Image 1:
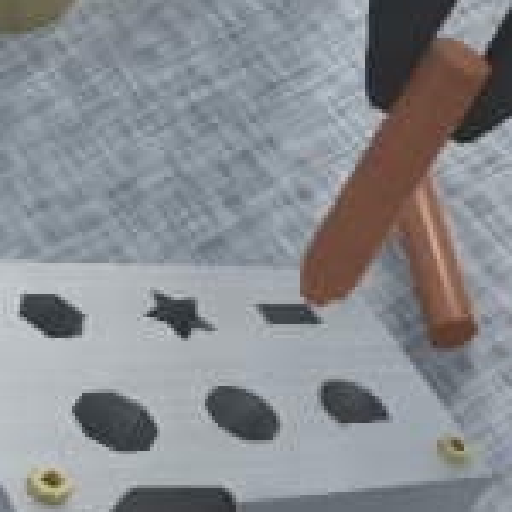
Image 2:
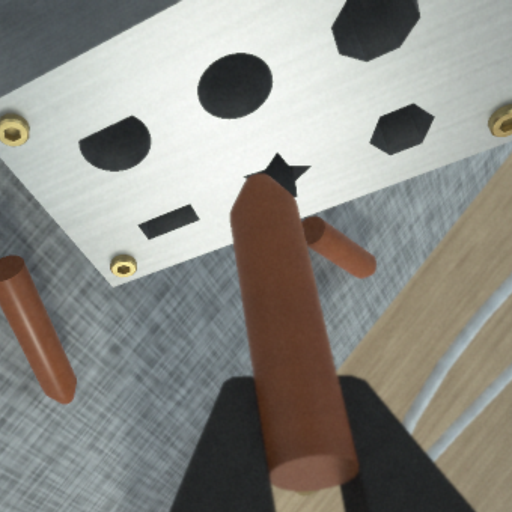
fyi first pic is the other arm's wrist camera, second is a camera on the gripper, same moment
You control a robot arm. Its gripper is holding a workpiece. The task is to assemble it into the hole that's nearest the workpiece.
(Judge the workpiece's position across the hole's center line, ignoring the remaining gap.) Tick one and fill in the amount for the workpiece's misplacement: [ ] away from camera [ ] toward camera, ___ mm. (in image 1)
Toward camera, 1 mm
